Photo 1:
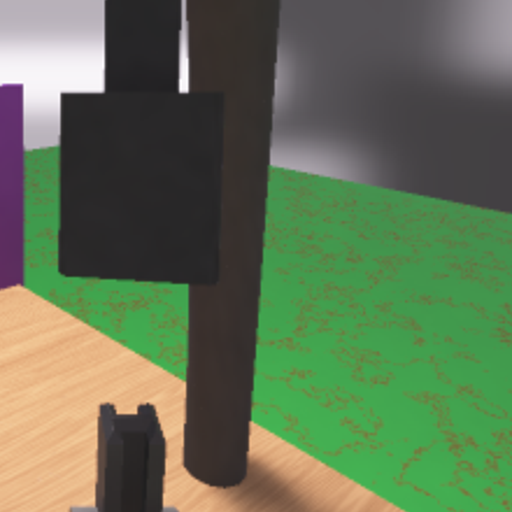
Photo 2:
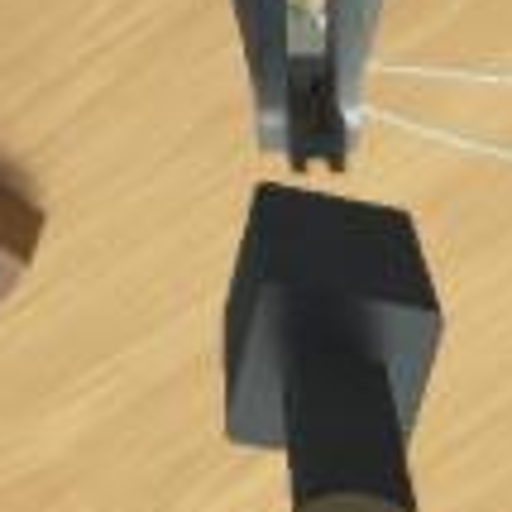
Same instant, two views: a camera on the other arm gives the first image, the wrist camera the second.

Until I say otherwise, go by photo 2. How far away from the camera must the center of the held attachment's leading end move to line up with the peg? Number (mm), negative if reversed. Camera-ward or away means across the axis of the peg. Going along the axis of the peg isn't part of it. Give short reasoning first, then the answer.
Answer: Photo 2: leading end at x=316, y=265, peg at x=320, y=150
Photo 1: leading end at x=137, y=262, peg at x=131, y=416
Let g be the gap along the axis, d the offset away from photo 2's camera, and s the offset to the right in photo 2
s ≈ -4.7 mm
In photo 2 it looks 12.4 mm out along the axis: 0.27 g + 0.96 d + 0.05 s = 12.4
In photo 1 it looks 18.9 mm out along the axis: 0.8 g + 0.52 d - 0.3 s = 18.9
Solving: g = 16.3 mm, d = 8.6 mm
Final answer: -8.6
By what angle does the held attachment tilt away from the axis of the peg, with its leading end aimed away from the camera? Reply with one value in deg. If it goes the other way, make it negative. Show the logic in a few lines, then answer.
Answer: If it were straight, the held attachment would be seen about 20° from end-on
It's seen about 30° from end-on
Its back end leans 30 - 20 = 10° farther from the camera, so its leading end points closer to the camera
Final answer: -10
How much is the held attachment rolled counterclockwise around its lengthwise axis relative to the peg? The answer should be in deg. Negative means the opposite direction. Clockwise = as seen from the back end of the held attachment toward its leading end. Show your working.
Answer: Across its leading end, its midline runs from x=238, y=249 to x=393, y=280
Matched to the peg, that would run from x=236, y=264 to x=396, y=265
So it's rolled about 12° clockwise
Final answer: -12
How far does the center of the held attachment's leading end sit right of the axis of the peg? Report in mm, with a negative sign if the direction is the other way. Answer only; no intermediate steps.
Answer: -4.7
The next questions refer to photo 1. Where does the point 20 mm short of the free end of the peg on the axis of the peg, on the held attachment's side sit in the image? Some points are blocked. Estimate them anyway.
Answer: x=139, y=267
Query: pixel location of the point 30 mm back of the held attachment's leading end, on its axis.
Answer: x=142, y=34
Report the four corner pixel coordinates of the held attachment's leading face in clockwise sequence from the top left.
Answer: x=75, y=243, x=205, y=250, x=220, y=287, x=56, y=276
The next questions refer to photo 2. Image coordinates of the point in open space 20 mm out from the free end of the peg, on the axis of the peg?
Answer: x=336, y=194
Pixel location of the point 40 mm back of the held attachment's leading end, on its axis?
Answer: x=352, y=501
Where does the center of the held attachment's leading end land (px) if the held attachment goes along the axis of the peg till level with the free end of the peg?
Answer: x=305, y=222
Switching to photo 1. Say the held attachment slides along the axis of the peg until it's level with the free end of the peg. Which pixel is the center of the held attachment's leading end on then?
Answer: x=132, y=370
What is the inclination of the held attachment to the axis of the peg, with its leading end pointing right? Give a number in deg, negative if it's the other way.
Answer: 2
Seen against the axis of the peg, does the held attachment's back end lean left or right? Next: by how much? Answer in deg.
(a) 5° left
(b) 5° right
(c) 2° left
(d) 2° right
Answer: c
